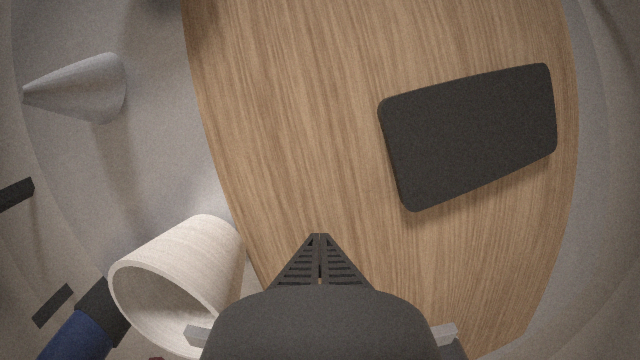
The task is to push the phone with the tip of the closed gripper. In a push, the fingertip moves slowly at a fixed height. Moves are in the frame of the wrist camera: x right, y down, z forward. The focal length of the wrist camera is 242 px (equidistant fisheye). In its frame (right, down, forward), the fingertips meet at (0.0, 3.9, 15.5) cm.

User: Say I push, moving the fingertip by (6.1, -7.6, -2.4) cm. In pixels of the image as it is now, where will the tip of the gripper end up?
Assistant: (422, 117)

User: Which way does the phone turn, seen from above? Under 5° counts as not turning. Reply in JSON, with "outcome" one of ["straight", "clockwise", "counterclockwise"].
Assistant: {"outcome": "clockwise"}

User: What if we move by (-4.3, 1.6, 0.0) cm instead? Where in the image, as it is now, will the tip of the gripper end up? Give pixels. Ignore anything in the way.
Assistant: (256, 259)
